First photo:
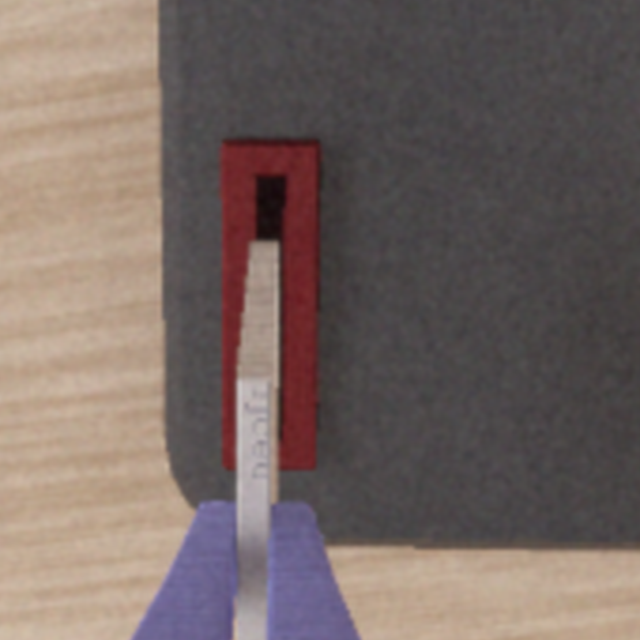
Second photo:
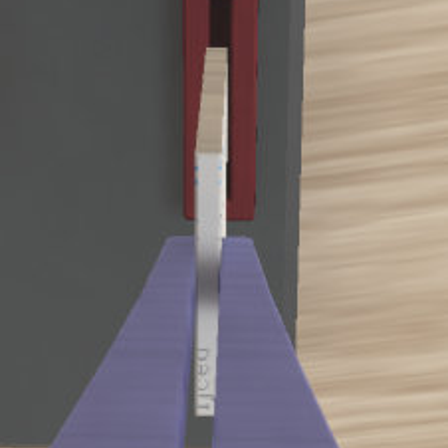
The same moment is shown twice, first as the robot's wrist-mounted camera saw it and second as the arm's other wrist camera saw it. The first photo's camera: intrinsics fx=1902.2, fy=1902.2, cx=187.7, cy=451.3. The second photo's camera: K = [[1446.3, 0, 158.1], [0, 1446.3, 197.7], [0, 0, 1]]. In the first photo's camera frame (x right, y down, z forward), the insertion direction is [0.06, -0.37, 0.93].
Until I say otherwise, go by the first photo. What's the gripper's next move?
It's lined up and straight, so push it straight in.
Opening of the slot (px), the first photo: (269, 312)
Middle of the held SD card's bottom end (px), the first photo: (264, 390)
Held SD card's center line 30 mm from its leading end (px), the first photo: (254, 547)
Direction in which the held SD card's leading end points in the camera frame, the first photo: [0.06, -0.36, 0.93]
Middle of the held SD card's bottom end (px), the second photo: (216, 159)
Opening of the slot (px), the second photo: (219, 100)
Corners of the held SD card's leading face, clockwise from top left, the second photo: (206, 47), (227, 47), (225, 265), (206, 265)
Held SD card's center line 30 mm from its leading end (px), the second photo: (208, 279)
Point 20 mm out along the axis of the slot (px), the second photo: (216, 158)
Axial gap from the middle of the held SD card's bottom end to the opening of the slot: 20 mm
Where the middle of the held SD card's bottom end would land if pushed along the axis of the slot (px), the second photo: (219, 100)
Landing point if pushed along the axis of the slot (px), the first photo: (270, 313)
